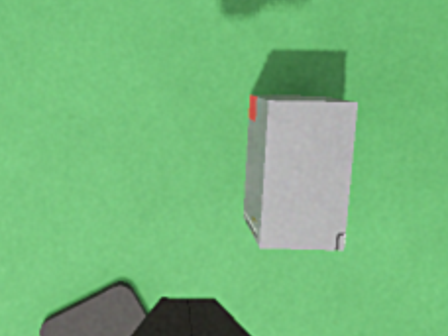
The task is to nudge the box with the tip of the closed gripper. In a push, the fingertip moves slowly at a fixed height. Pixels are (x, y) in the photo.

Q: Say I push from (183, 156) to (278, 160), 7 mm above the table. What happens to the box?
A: It slides along with almost no turn.
